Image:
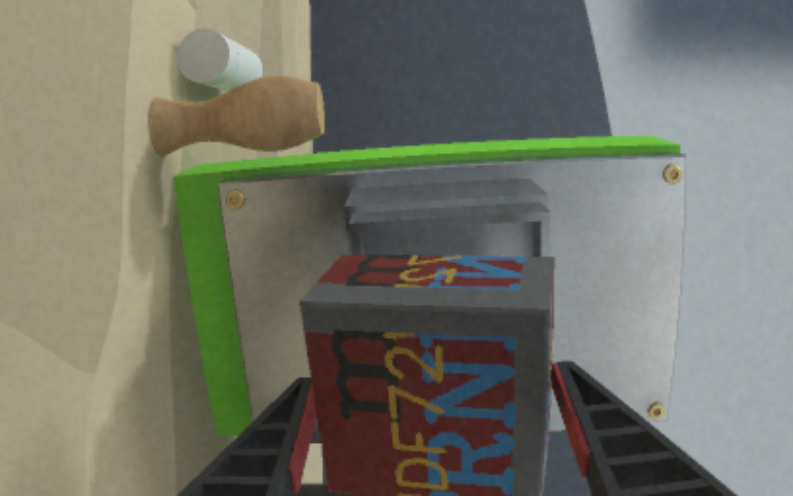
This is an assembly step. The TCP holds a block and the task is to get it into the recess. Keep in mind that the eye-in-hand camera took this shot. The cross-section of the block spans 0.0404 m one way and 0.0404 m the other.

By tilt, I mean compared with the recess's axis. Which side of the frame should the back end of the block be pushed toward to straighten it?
Right
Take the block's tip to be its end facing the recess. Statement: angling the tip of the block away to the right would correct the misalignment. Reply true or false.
false
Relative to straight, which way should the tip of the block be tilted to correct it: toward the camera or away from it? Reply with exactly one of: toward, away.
away
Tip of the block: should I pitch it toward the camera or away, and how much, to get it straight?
Away, 3°
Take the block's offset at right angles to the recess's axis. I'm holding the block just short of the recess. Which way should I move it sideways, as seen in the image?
Right.
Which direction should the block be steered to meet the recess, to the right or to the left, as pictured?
It should be steered to the right.
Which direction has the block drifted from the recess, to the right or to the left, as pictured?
It has drifted to the left.
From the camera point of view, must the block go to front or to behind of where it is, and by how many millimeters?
To behind, 7 mm
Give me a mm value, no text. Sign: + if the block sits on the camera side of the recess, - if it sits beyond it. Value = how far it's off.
7
